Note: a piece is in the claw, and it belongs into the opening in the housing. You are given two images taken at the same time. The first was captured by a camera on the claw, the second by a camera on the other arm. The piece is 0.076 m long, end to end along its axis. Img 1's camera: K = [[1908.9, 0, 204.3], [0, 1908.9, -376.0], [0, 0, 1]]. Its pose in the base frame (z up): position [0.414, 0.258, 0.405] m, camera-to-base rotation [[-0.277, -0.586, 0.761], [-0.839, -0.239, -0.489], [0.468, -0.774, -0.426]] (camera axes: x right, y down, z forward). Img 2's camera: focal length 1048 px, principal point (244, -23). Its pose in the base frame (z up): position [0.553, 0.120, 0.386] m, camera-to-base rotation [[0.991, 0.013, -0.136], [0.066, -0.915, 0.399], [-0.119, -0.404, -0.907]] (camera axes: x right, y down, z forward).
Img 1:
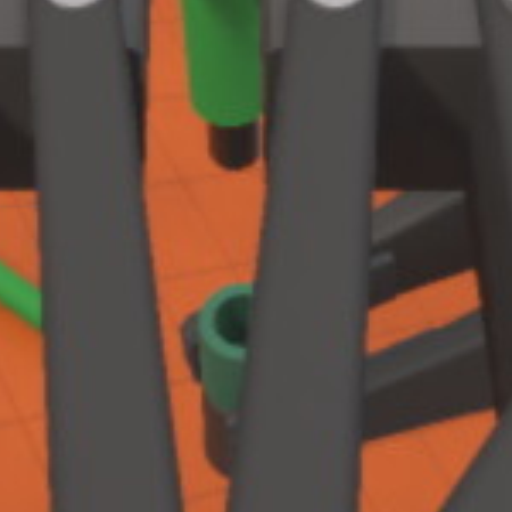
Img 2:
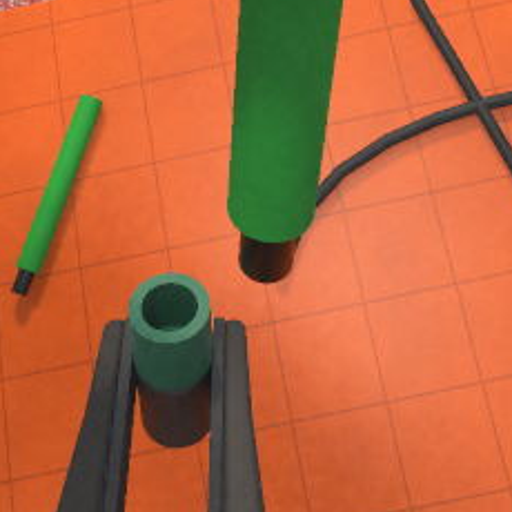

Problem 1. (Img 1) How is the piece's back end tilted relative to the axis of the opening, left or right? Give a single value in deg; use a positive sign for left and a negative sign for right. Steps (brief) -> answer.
Tip at (235, 151)
20 mm back along its center line: (225, 17)
If it were straight, that would be at (233, 23)
The difference has a component of 8.3 px left
At about 9.49 px/mm, that's 8.3 / 9.49 = 0.9 mm
Its back end leans asin(0.9 / 20) = 3° that way, so its tip points right
Answer: 3

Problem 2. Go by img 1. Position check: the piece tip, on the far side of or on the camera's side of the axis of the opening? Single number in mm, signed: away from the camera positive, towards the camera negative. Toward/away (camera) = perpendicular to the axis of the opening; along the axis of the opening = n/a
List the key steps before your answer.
Img 1: tip at (235, 151), opening at (243, 320)
Img 2: tip at (265, 262), opening at (169, 306)
Let g be the gap along the axis, d the offset away from img 1's camera, and s the offset to the right in img 1
s ≈ -0.7 mm
In img 1 it looks 17.6 mm out along the axis: 0.58 g + 0.81 d = 17.6
In img 2 it looks 3.4 mm out along the axis: 0.58 g - 0.41 d - 0.7 s = 3.4
Solving: g = 13.5 mm, d = 12.0 mm
Answer: 12.0

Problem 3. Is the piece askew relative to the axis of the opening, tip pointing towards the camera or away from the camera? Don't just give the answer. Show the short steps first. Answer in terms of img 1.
Tip at (235, 151)
20 mm back along its center line: (225, 17)
If it were straight, that would be at (233, 23)
The difference has a component of 6.6 px away from the camera
At about 6.96 px/mm, that's 6.6 / 6.96 = 0.9 mm
Its back end leans asin(0.9 / 20) = 3° that way, so its tip points towards the camera
Answer: towards
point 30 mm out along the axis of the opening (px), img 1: (241, 135)
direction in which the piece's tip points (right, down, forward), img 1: [0.06, 0.85, 0.52]
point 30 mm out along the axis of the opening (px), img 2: (153, 127)
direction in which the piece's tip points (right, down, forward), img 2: [-0.05, 0.81, 0.58]
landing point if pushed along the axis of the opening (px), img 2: (265, 336)
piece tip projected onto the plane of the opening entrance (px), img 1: (236, 230)
